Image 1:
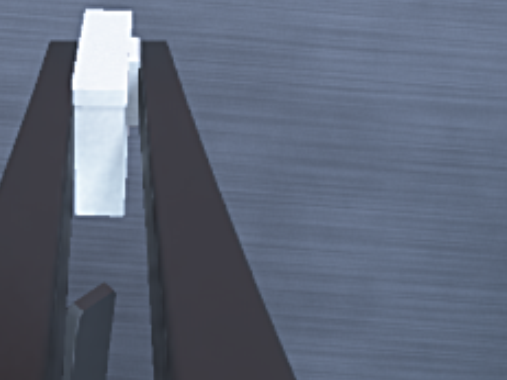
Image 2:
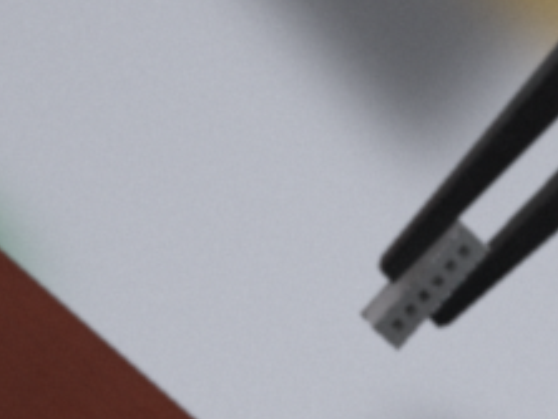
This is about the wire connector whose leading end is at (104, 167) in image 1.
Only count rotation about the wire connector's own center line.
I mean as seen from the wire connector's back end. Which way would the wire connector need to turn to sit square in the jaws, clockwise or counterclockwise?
counterclockwise
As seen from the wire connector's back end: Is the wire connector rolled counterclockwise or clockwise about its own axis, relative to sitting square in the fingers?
clockwise
